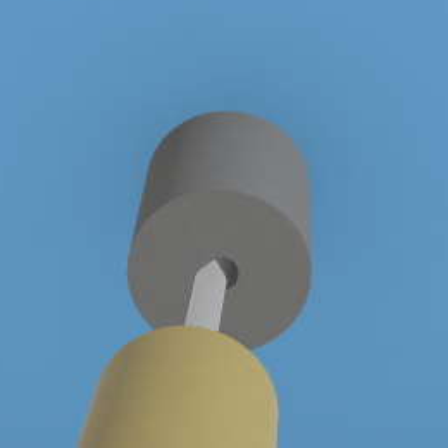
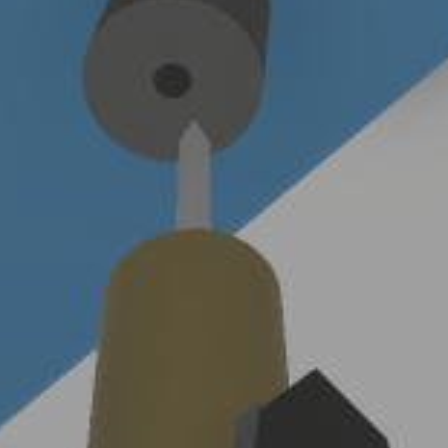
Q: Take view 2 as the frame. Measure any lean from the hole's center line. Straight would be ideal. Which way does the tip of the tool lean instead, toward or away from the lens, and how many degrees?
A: Toward the lens, 2°
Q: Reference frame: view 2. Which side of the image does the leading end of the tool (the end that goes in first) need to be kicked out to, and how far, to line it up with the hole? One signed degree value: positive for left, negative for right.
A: -5°
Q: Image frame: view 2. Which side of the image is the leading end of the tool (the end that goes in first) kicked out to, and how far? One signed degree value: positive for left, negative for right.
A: 5°
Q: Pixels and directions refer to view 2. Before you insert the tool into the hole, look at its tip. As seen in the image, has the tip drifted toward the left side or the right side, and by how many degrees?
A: The left side, 5 degrees
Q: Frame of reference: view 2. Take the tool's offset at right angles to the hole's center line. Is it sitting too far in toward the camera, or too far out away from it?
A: Too far out away from it
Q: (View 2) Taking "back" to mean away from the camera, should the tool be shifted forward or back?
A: forward
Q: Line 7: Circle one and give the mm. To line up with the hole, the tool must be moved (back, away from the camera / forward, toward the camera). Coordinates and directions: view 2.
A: Forward, toward the camera, 1 mm
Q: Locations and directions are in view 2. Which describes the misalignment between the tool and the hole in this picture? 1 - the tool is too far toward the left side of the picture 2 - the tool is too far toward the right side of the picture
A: 2
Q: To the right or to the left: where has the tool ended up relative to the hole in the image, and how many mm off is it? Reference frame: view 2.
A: To the right, 2 mm
